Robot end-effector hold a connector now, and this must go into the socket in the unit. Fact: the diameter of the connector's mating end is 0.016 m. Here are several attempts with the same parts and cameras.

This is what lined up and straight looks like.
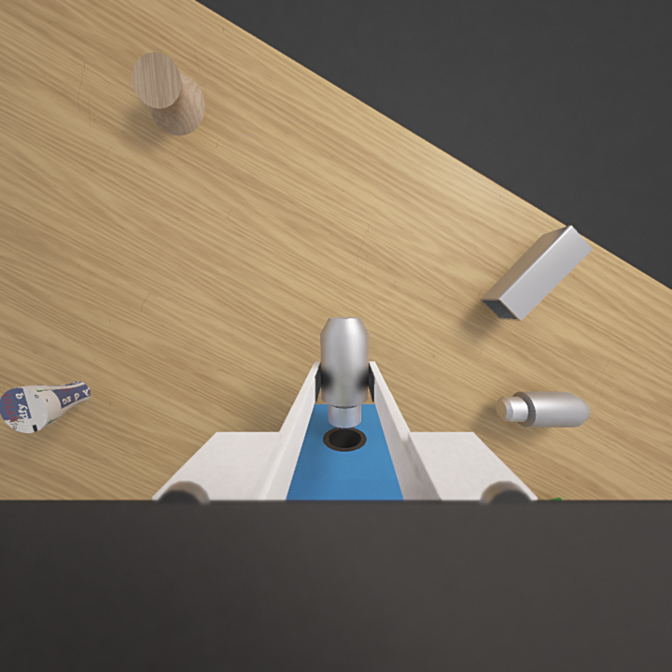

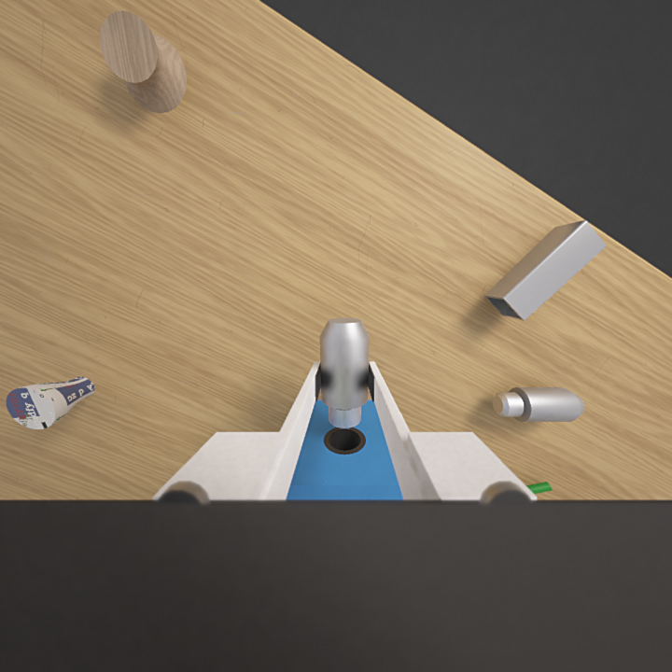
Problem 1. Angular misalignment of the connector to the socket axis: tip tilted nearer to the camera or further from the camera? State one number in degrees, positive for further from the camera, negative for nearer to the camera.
0
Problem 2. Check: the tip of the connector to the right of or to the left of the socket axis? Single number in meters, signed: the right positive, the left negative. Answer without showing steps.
0.0000
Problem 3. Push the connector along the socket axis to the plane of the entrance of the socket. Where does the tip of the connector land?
(344, 439)
